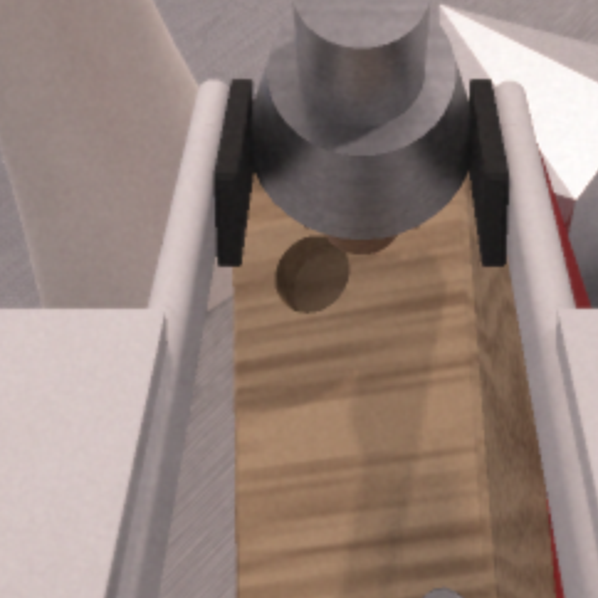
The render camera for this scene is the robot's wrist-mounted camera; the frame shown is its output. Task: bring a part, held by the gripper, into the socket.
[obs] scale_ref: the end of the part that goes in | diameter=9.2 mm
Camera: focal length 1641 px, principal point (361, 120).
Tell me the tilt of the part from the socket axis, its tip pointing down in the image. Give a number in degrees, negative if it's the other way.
1
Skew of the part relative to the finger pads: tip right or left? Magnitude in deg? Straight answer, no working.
0°
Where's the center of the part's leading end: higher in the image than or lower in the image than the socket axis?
higher
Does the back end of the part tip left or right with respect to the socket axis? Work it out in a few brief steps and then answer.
Tip at (361, 217)
30 mm back along its center line: (361, 101)
If it were straight, that would be at (246, 115)
The difference has a component of 107.8 px right
At about 9.75 px/mm, that's 107.8 / 9.75 = 11.1 mm
Its back end leans asin(11.1 / 30) = 22° that way, so its tip points left
=> right
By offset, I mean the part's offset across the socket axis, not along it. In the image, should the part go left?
Yes
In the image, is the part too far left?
No
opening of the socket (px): (312, 274)
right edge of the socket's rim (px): (349, 269)
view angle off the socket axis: 30°
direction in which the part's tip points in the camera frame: [0.00, 0.42, 0.91]
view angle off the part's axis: 22°
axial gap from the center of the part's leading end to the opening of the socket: 12.4 mm
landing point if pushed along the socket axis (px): (400, 252)
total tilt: 22°
